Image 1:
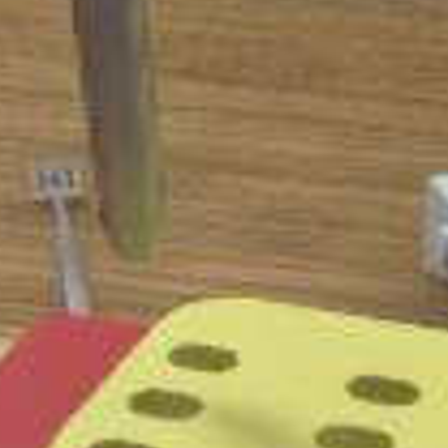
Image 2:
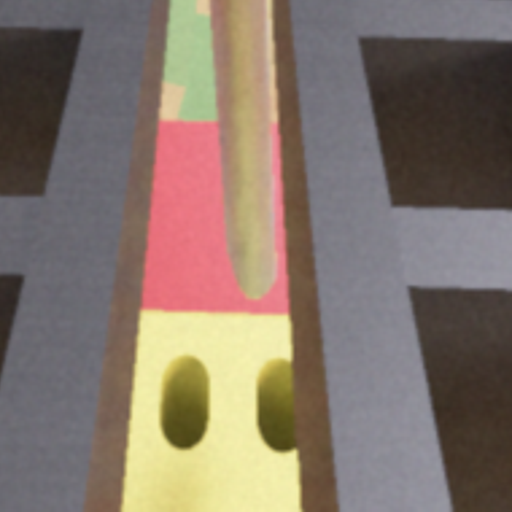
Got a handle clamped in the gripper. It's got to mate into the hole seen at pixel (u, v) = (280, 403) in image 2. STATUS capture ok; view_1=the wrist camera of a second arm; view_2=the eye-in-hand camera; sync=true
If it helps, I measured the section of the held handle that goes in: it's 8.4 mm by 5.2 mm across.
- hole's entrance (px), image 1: (203, 357)
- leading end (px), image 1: (139, 253)
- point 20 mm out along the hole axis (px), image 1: (199, 218)
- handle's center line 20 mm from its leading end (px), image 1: (120, 102)
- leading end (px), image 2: (251, 277)
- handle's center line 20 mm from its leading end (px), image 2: (246, 176)
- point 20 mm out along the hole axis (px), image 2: (287, 322)
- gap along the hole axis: 16 mm
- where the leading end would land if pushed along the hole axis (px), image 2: (248, 342)
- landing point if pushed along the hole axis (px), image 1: (144, 364)
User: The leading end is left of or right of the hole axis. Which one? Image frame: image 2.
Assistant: left
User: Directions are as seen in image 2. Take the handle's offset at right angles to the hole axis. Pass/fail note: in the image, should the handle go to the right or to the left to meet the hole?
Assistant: To the right
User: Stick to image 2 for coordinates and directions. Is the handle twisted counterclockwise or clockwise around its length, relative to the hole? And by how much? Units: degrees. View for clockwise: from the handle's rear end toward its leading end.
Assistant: 19 degrees counterclockwise
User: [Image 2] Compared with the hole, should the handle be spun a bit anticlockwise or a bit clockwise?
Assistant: clockwise
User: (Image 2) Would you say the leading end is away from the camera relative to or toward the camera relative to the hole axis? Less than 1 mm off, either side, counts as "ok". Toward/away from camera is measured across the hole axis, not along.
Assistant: away
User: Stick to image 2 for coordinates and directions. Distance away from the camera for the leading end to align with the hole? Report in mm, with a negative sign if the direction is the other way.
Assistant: -6
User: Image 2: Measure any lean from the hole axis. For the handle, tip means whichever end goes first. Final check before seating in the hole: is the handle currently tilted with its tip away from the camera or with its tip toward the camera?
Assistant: It is tilted with its tip 2° toward the camera.
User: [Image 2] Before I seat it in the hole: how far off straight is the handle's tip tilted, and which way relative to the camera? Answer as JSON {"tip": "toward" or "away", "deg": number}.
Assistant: {"tip": "toward", "deg": 2}
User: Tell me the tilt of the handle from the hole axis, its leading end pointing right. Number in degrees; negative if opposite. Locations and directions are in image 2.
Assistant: +4
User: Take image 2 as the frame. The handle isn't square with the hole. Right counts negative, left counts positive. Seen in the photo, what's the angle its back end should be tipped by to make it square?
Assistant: -4°
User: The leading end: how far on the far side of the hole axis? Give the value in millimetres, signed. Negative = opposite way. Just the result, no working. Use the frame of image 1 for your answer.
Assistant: -1
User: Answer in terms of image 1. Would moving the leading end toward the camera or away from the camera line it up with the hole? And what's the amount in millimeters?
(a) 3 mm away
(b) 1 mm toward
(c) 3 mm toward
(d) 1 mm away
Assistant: d
